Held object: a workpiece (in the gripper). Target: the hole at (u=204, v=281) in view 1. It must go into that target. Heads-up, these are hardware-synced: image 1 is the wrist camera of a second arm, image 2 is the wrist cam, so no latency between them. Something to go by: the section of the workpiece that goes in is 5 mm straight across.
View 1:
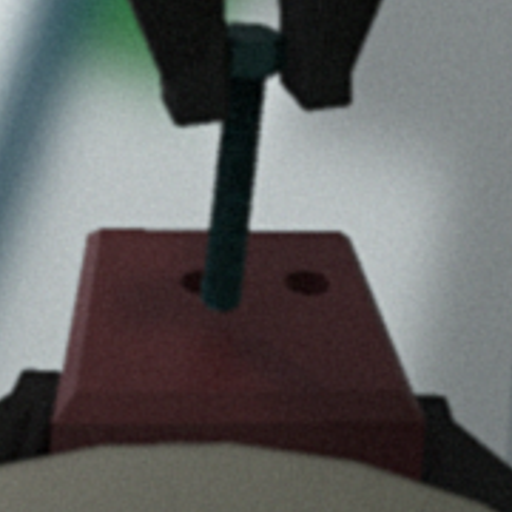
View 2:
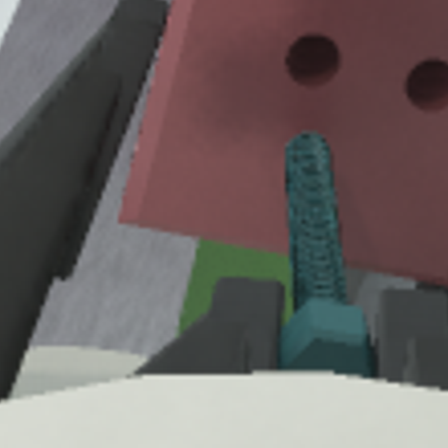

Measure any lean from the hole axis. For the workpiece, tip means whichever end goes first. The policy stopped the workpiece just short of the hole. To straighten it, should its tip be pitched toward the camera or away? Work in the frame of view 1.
Its tip should be pitched toward the camera.

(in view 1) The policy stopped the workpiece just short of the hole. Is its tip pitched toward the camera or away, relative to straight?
Its tip is pitched away from the camera.

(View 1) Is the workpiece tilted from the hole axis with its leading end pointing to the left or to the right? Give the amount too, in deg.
3° left

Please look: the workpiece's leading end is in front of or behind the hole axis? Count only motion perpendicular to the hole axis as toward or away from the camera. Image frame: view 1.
In front

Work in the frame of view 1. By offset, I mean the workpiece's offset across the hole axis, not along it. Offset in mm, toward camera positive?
8.5 mm
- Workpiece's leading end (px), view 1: (220, 300)
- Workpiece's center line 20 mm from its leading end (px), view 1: (239, 142)
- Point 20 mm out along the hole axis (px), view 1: (213, 132)
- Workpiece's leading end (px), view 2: (307, 152)
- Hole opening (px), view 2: (313, 60)
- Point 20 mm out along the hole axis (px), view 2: (318, 152)
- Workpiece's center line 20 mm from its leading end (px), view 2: (317, 273)
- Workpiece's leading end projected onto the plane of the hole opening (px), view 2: (306, 139)
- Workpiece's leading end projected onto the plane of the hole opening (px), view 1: (219, 322)
